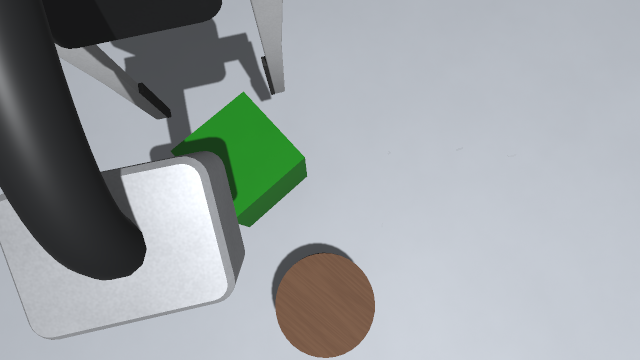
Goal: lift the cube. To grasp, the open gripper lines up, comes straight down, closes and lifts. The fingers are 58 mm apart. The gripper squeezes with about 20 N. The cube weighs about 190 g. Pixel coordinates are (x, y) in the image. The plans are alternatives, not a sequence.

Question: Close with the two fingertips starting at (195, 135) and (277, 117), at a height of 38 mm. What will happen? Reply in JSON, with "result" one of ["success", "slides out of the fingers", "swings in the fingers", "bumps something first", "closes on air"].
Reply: {"result": "slides out of the fingers"}

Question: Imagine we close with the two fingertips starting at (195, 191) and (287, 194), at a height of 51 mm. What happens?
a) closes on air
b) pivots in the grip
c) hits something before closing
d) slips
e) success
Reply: d

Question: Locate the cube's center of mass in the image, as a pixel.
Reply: (246, 165)
